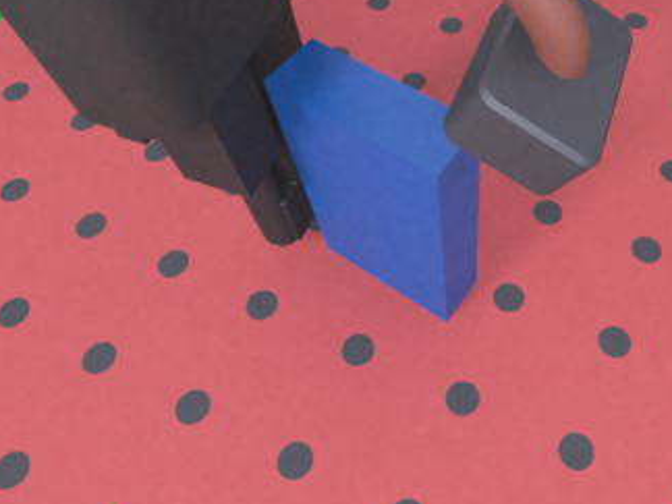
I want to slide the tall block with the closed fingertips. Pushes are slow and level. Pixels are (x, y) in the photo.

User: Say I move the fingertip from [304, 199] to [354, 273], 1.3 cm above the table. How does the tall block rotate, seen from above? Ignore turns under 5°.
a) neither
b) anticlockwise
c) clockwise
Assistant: b
